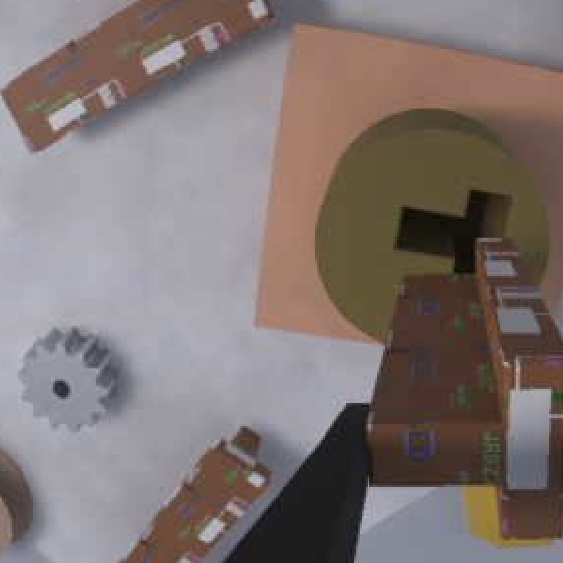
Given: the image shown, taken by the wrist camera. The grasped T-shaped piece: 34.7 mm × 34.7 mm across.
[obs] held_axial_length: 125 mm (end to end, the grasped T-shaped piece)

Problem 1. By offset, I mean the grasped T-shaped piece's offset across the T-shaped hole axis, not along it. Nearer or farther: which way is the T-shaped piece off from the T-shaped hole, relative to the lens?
Farther

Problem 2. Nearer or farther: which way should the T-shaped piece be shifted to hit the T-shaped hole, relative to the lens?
Nearer

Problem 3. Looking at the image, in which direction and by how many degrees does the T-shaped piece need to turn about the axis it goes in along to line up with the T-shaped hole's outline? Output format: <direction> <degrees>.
clockwise 11.8

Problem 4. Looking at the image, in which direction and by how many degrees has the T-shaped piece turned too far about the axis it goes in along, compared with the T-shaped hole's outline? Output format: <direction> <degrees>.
counterclockwise 11.8

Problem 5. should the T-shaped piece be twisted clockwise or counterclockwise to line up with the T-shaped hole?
clockwise

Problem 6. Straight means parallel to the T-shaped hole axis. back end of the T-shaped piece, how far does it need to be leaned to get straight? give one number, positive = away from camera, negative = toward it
+8.7°

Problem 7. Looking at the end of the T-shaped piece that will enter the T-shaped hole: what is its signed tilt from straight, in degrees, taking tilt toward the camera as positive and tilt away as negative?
-8.7°

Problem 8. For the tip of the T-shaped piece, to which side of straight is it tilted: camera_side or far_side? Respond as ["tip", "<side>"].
["tip", "far_side"]

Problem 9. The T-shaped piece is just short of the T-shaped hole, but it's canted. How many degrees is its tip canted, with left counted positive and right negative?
-1.7°

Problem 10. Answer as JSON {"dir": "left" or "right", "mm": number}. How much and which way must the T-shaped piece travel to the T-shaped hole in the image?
{"dir": "right", "mm": 1.9}

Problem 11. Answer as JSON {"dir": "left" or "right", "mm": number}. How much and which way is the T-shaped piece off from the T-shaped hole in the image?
{"dir": "left", "mm": 1.9}
